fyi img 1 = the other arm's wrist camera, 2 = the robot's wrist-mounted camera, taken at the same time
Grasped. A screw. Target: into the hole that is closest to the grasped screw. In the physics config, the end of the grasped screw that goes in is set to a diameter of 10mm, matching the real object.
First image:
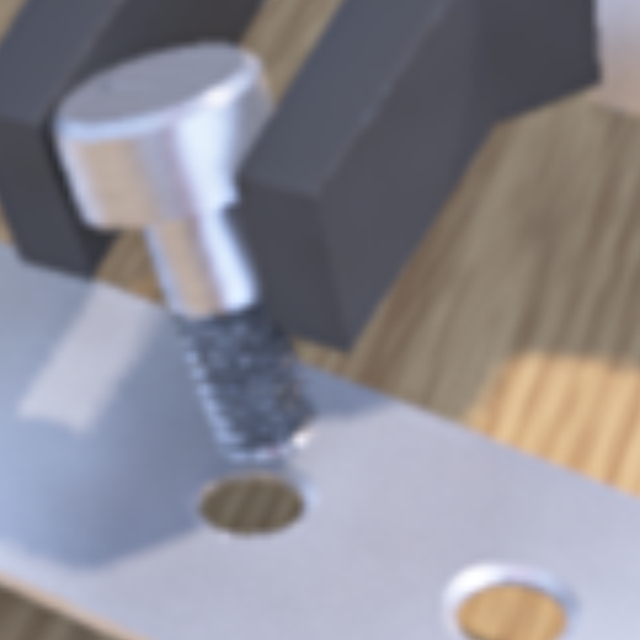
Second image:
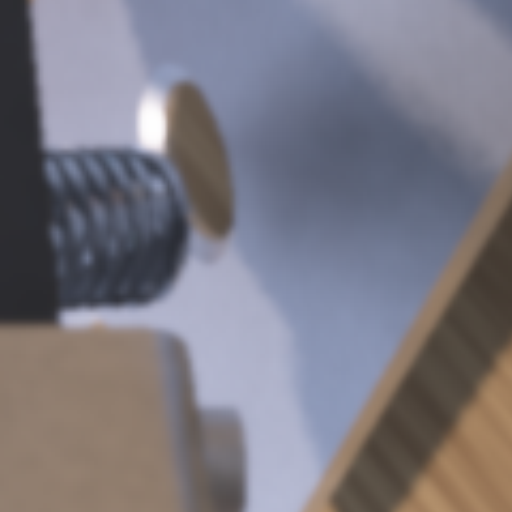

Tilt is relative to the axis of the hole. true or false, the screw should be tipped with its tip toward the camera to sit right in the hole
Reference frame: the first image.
false
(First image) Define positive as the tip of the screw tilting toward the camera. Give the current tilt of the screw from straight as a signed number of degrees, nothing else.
9.8
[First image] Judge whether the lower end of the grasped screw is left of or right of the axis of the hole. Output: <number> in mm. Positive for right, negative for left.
+1.8
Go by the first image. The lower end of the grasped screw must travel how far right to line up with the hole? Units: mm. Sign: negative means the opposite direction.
-1.8
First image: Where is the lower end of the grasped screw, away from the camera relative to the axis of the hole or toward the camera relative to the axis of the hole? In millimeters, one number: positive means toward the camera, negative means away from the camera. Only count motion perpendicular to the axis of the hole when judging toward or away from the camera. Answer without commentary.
-3.5
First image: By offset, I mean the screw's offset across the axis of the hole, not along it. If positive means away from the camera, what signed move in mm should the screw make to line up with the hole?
-3.5 mm
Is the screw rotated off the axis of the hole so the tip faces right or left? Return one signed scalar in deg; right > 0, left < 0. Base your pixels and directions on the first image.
+15.3
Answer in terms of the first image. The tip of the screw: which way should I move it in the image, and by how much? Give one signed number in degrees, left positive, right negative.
15.3°
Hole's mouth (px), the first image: (251, 496)
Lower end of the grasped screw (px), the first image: (269, 436)
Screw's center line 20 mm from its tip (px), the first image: (206, 246)
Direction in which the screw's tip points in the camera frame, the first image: [0.24, 0.84, 0.49]
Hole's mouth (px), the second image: (186, 164)
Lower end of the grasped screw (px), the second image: (145, 226)
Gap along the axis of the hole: 4.6 mm
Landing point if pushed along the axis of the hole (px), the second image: (214, 208)
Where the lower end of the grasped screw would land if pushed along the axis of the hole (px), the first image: (270, 474)
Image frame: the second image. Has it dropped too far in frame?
Yes
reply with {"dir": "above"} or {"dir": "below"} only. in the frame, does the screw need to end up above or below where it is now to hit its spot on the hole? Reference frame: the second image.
{"dir": "above"}
